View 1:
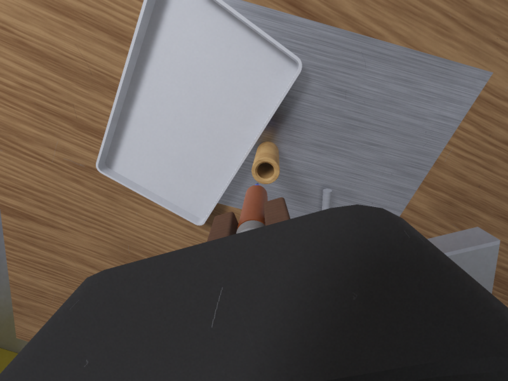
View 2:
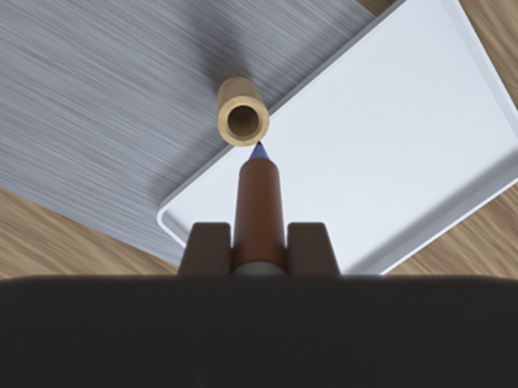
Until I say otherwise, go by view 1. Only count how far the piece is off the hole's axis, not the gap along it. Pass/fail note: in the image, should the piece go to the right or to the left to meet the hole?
To the right

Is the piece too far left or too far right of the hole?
left

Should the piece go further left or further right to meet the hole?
right

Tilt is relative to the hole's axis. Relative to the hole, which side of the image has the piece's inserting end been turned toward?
Left

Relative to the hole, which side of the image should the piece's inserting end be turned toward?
Right

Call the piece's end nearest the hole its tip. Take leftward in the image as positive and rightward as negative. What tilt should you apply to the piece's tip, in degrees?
-2°

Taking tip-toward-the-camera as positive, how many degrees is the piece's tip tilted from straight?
-9 degrees

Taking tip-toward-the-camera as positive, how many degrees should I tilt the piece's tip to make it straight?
9 degrees
